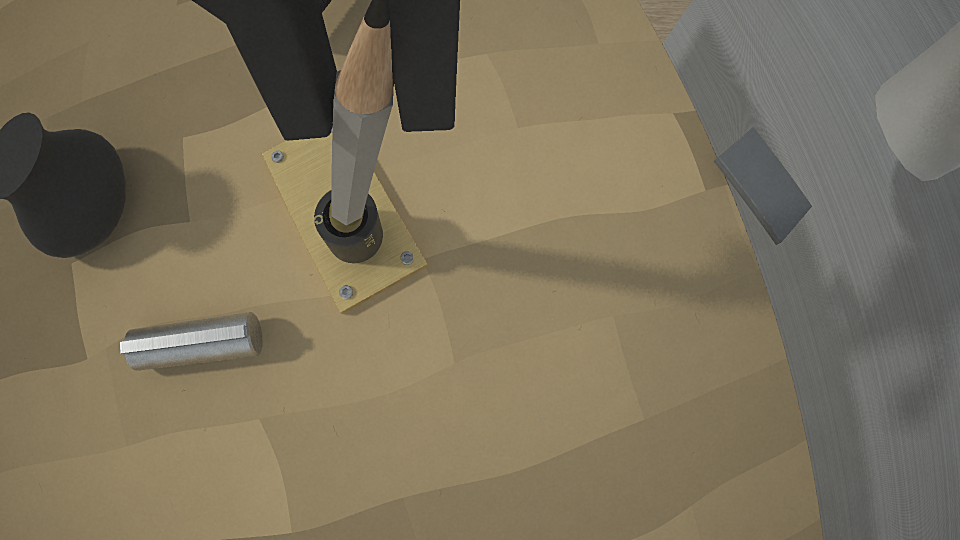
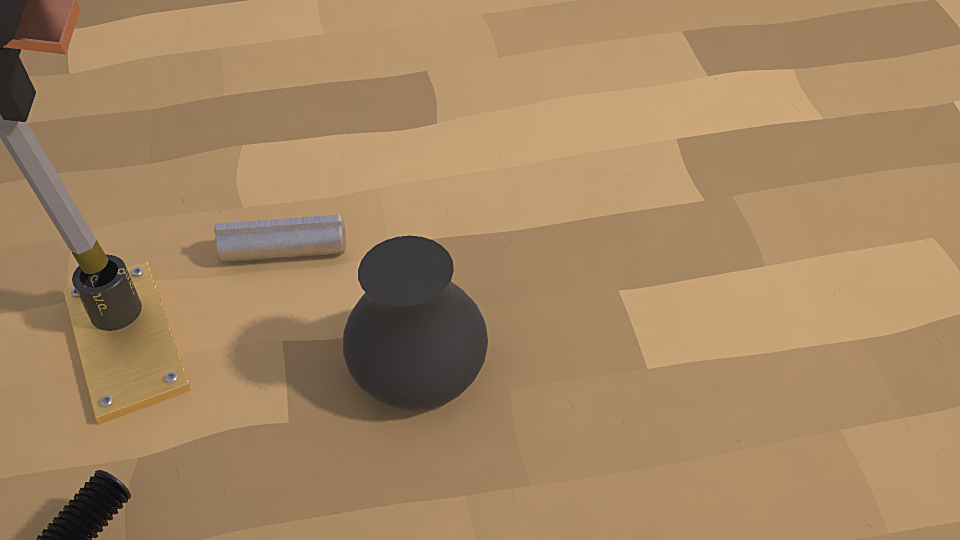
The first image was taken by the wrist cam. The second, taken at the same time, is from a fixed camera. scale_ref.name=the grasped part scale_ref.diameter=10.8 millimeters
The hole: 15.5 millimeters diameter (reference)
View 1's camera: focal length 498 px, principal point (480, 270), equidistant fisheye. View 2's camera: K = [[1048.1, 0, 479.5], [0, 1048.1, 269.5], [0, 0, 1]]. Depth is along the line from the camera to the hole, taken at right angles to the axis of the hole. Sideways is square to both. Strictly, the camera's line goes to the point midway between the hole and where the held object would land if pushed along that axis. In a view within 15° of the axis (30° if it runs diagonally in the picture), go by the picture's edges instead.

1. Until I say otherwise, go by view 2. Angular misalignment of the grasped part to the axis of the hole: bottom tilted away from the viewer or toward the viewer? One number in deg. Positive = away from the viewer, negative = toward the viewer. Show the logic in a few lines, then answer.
Bottom at (96, 266)
50 mm back along its center line: (37, 168)
If it were straight, that would be at (55, 175)
The difference has a component of 14.8 px away from the viewer
At about 1.66 px/mm, that's 14.8 / 1.66 = 8.9 mm
Its back end leans asin(8.9 / 50) = 10° that way, so its bottom points toward the viewer
Final answer: -10
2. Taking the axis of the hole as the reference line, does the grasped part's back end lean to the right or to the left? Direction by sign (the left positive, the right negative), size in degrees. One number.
6
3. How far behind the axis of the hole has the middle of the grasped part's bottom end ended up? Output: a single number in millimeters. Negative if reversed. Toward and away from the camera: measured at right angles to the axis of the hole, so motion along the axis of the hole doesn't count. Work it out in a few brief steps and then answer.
View 2: bottom at (96, 266), hole at (98, 273)
View 1: bottom at (346, 216), hole at (345, 215)
Let g be the gap along the axis, d the offset away from view 2's camera, and s the offset to the right in view 2
s ≈ 0.3 mm
In view 2 it looks 2.8 mm out along the axis: 0.73 g + 0.68 d = 2.8
In view 1 it looks -0.7 mm out along the axis: 0.36 g - 0.92 d - 0.14 s = -0.7
Solving: g = 2.3 mm, d = 1.6 mm
Final answer: 1.6
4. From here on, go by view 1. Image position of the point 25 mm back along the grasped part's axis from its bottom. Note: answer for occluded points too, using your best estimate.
(348, 196)
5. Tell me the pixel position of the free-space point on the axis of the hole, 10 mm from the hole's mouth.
(340, 204)
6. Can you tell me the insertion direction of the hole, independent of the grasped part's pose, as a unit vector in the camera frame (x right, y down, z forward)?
[-0.11, 0.22, 0.97]
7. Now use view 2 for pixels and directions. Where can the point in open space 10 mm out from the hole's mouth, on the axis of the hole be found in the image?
(91, 256)
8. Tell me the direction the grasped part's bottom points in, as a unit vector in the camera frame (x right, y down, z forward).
[0.21, 0.73, 0.64]
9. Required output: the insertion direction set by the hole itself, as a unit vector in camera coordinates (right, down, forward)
[0.04, 0.68, 0.74]
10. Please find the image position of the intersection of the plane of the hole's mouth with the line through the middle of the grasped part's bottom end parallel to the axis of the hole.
(98, 270)
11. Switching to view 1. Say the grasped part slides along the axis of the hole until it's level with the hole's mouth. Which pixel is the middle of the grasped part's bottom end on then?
(347, 219)
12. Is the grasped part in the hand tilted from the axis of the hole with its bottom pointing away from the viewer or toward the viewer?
Away
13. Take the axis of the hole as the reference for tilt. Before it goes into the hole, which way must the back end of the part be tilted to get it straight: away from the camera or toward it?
The back end must be tilted 9° away from the camera.
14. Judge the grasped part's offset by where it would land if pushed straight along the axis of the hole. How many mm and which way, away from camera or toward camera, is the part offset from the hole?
1.6 mm toward the camera.
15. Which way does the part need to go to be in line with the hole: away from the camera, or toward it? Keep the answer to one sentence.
It needs to go away from the camera.
